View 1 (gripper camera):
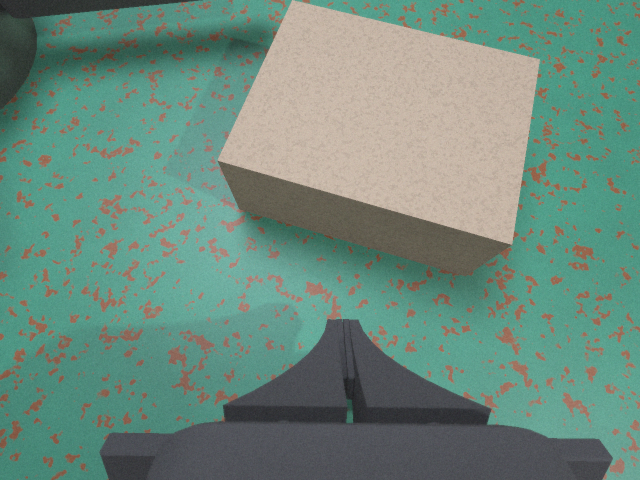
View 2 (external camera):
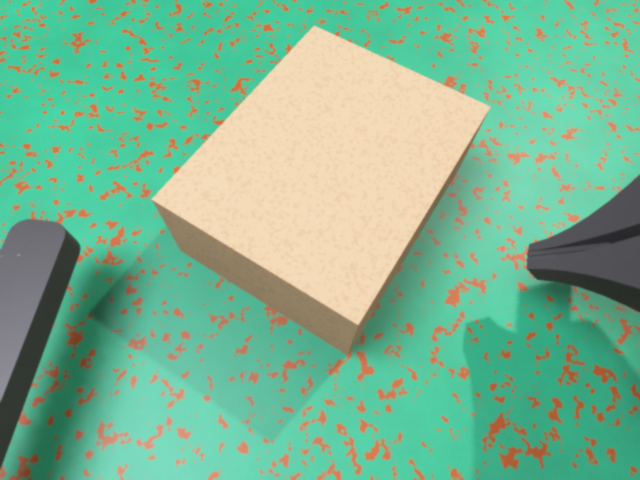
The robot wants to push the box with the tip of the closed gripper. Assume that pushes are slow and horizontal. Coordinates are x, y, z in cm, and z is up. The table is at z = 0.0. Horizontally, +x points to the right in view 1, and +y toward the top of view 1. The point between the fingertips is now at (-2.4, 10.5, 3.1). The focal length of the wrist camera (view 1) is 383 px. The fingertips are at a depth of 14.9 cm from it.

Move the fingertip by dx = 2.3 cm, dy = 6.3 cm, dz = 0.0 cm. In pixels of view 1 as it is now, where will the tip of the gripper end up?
(391, 185)

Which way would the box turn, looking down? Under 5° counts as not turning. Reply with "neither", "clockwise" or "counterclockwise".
counterclockwise

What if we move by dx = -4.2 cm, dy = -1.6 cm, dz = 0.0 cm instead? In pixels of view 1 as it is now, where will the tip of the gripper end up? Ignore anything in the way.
(231, 372)

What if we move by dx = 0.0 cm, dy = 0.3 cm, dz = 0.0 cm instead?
(342, 321)

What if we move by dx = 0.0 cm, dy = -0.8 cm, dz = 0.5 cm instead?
(343, 348)

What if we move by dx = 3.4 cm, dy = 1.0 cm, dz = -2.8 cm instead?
(409, 314)
